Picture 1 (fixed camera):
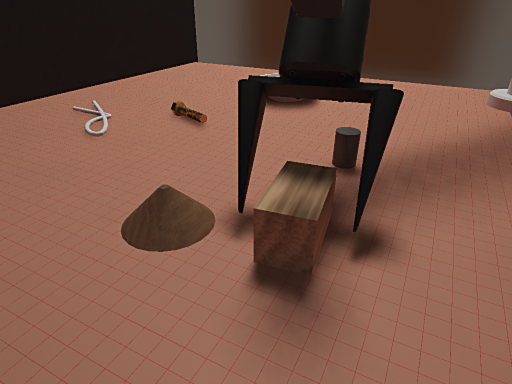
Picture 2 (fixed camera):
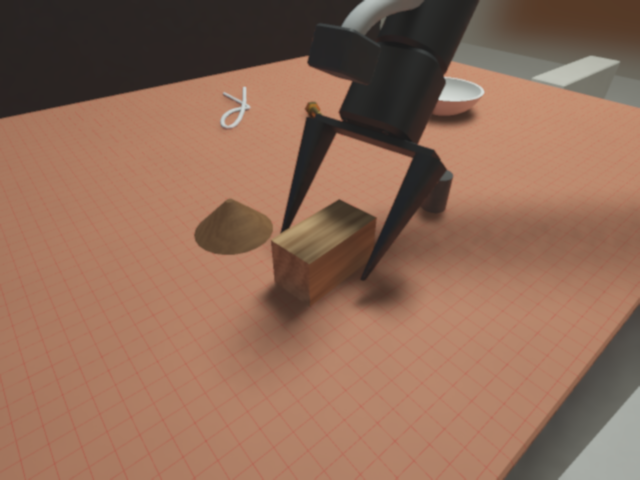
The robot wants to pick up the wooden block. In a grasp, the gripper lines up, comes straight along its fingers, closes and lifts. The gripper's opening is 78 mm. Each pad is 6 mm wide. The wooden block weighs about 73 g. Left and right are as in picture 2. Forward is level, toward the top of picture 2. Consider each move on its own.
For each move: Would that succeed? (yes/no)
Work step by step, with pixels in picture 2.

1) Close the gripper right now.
Open fingertips: (282, 237) and (361, 279)
Their height above the table: 17 mm
Way in: clear.
The fingers overlap it by 35 mm from their tips.
Width at the pads: 39 mm
Once gripped, the pads press on it head-on.
Weight: about 73 g
Center of mass: (325, 249)
The pads can hold that.
Answer: yes

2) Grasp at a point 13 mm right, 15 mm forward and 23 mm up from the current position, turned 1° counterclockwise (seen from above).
Open fingertips: (298, 204) and (379, 241)
Their height above the table: 40 mm
Way in: clear.
The fingers overlap it by 5 mm from their tips.
Width at the pads: 38 mm
Once gripped, the pads press on it head-on.
Weight: about 73 g
Center of mass: (325, 249)
The pads can hold that.
Answer: yes

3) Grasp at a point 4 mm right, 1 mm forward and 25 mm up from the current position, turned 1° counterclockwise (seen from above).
Open fingertips: (285, 212) and (369, 252)
Their height above the table: 42 mm
Way in: clear.
The fingers overlap it by 3 mm from their tips.
Width at the pads: 38 mm
Once gripped, the pads press on it about 5° from head-on.
Weight: about 73 g
Center of mass: (325, 249)
The pads can hold that.
Answer: yes

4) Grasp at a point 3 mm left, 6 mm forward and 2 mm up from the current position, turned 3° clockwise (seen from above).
Open fingertips: (281, 230) and (354, 274)
Their height above the table: 19 mm
Way in: clear.
The fingers overlap it by 32 mm from their tips.
Width at the pads: 38 mm
Once gripped, the pads press on it head-on.
Weight: about 73 g
Center of mass: (325, 249)
The pads can hold that.
Answer: yes

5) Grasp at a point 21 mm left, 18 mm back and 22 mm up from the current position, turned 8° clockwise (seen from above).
Open fingertips: (257, 226) and (328, 278)
Their height above the table: 39 mm
Way in: clear.
The fingers overlap it by 6 mm from their tips.
Width at the pads: 38 mm
Once gripped, the pads press on it head-on.
Weight: about 73 g
Center of mass: (325, 249)
The pads can hold that.
Answer: yes

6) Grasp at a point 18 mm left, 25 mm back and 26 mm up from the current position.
Open fingertips: (254, 231) and (339, 277)
Their height above the table: 43 mm
Way in: clear.
The fingers overlap it by 1 mm from their tips.
They meet a corner or a slope.
That's too steep for friction to hold.
Answer: no
